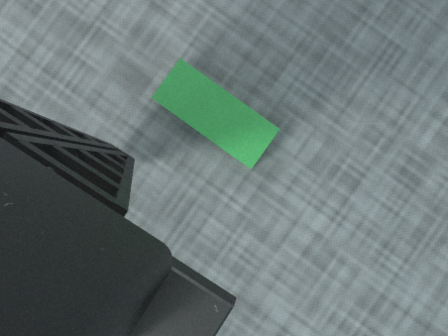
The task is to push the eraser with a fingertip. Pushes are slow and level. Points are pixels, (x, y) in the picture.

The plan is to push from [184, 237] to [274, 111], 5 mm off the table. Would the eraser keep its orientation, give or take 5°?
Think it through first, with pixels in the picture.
In the picture, it goes mostly up.
The center of mass is at [217, 114].
The push's line passes right of the center of mass.
Pushing up, right of the center of mass, turns it counterclockwise.
Answer: No.
